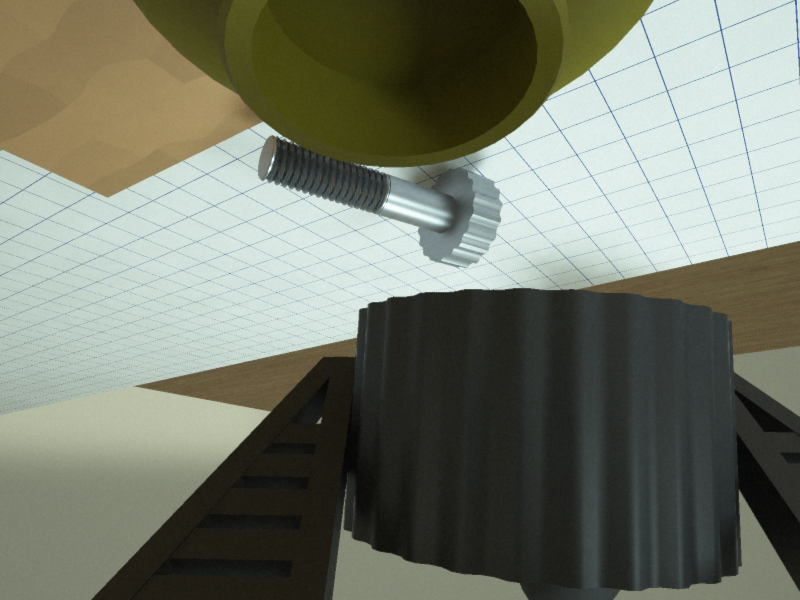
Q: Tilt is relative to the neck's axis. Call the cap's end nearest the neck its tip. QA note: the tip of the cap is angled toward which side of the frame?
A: Right
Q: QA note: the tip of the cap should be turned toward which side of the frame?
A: Left
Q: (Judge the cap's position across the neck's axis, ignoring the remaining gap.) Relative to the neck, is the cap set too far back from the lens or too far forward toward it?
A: Too far back from the lens, 20.8 mm.
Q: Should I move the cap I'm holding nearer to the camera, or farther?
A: I should move it nearer.
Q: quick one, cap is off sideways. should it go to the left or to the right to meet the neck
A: to the left
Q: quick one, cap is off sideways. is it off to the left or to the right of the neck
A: to the right
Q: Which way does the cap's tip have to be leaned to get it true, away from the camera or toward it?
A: Away
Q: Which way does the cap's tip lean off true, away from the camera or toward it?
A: Toward
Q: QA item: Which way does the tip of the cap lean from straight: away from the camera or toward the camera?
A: The tip leans 9.5° toward the camera.
